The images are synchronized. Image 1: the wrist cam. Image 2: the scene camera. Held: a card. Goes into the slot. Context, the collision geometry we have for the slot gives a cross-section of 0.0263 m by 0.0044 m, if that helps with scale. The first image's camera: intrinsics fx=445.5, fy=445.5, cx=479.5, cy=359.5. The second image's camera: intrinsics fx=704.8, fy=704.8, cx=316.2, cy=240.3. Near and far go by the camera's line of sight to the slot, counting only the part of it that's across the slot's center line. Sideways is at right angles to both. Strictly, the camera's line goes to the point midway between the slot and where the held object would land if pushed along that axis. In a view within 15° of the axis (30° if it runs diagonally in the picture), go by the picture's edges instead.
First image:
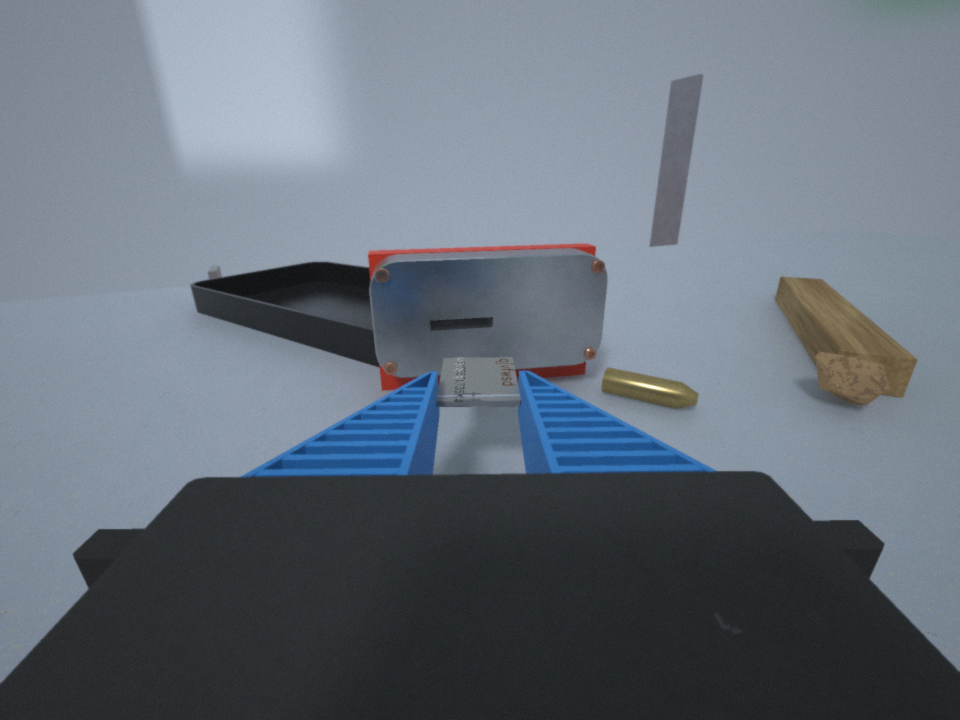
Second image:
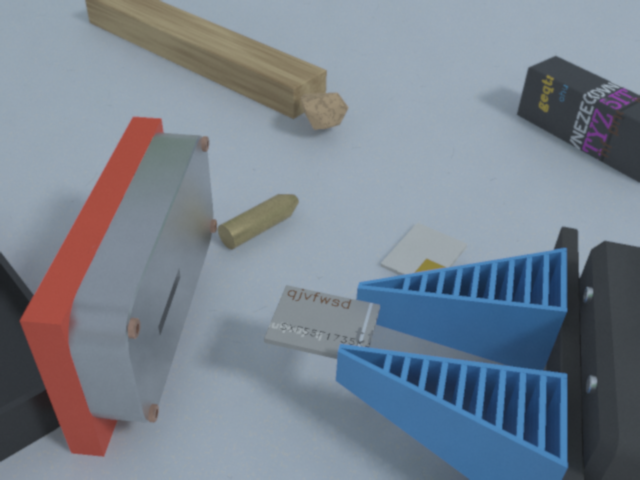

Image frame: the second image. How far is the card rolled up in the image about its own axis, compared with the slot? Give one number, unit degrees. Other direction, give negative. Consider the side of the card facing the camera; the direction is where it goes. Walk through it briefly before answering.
Across its leading end, its midline runs from (263, 340) to (286, 287)
Matched to the slot, that would run from (263, 340) to (286, 287)
So it's rolled about 0°
=> 0
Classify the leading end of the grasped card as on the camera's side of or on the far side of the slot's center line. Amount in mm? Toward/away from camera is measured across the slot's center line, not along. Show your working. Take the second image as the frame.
The second image: leading end at (275, 312), slot at (169, 300)
The first image: leading end at (478, 360), slot at (461, 323)
Let g be the gap along the axis, d the offset away from the second image's camera, and s the offset downward in the second image
s ≈ 1.0 mm
In the second image it looks 33.5 mm out along the axis: 0.97 g + 0.25 d = 33.5
In the first image it looks 13.8 mm out along the axis: 0.32 g + 0.88 d + 0.34 s = 13.8
Solving: g = 33.8 mm, d = 3.0 mm
=> far side, 3.0 mm
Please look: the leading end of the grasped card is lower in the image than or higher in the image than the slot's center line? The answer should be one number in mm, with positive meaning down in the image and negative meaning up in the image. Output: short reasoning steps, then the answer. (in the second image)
Leading end at (275, 312), slot at (169, 300)
Gap along the axis ≈ 33.8 mm
Pushed straight in, it lands at (171, 303)
Its miss has a component of 3.0 px down in the image
Scale that way ≈ 3.12 px/mm
Offset = 3.0 / 3.12 = 1.0 mm
=> 1.0
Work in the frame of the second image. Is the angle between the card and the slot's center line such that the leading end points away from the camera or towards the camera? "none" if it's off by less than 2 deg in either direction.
away
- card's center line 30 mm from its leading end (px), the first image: (478, 400)
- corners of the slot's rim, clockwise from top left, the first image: (430, 320), (492, 317), (492, 327), (430, 330)
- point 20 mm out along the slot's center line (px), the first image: (468, 339)
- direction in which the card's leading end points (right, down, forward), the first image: [-0.01, -0.39, 0.92]
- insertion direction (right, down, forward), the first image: [-0.17, -0.37, 0.91]
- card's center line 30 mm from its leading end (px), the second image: (366, 332)
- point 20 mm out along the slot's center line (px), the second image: (231, 305)
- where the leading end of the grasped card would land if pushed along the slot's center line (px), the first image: (465, 330)
